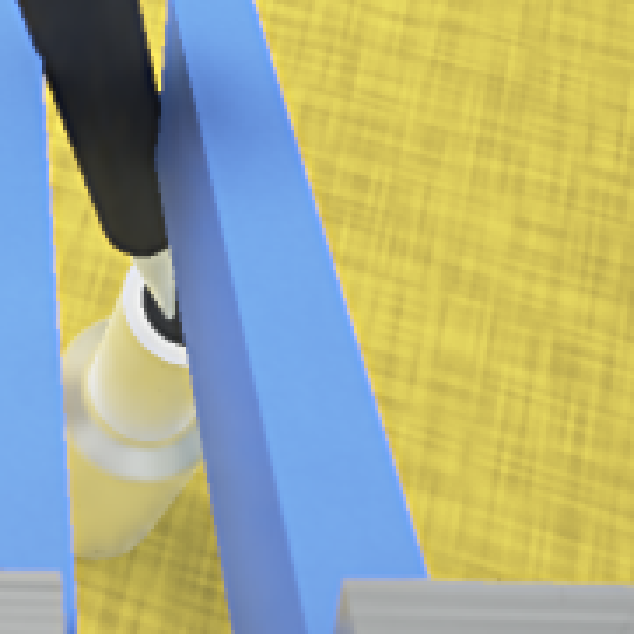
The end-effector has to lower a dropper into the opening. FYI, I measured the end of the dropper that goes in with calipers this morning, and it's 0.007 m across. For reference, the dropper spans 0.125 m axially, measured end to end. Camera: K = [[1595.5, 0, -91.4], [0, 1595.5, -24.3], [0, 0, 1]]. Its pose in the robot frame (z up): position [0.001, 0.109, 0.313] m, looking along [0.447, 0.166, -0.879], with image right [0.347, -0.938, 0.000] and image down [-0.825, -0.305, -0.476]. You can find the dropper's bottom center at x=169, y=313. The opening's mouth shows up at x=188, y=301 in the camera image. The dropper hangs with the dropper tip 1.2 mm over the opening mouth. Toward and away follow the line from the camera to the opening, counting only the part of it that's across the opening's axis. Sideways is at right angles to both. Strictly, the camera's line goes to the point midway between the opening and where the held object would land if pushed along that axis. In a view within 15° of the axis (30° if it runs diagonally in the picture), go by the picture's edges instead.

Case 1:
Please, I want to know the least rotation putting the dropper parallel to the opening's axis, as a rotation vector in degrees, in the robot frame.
[10, 7, 0]

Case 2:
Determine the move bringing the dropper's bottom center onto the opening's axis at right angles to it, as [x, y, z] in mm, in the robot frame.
[3.0, -2.0, 0.0]

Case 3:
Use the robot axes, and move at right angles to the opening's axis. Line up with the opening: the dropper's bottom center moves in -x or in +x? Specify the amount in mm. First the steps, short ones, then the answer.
Move right ≈ 1.5 mm, along [-0.17, -0.99, 0.00]
Move away from the camera ≈ 3.3 mm, along [0.99, -0.17, 0.00]
x: 1.5 × -0.17 + 3.3 × 0.99 = 3.0 mm
Answer: +x, 3.0 mm

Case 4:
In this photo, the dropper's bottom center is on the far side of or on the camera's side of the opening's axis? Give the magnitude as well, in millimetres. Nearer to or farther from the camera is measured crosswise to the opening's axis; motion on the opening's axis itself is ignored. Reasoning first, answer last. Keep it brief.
Bottom at x=169, y=313, opening at x=188, y=301
Gap along the axis ≈ 1.2 mm
Pushed straight in, it lands at x=168, y=315
Its miss has a component of 22.3 px towards the camera
Scale that way ≈ 6.83 px/mm
Offset = 22.3 / 6.83 = 3.3 mm
Answer: Camera's side, 3.3 mm

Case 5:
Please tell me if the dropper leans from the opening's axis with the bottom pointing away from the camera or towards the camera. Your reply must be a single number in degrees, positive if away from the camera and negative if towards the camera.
9

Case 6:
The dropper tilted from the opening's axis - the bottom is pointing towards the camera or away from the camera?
Away

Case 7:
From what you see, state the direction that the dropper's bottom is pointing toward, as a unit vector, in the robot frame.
[0.12, -0.18, -0.98]

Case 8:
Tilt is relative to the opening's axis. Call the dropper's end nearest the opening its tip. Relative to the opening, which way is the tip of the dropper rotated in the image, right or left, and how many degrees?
Right, 9 degrees

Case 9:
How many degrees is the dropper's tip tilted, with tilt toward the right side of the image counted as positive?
9°
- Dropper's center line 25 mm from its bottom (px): x=156, y=266
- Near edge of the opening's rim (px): x=168, y=341
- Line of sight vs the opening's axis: 19°
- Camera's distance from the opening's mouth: 23.1 cm
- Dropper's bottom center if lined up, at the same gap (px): x=189, y=298
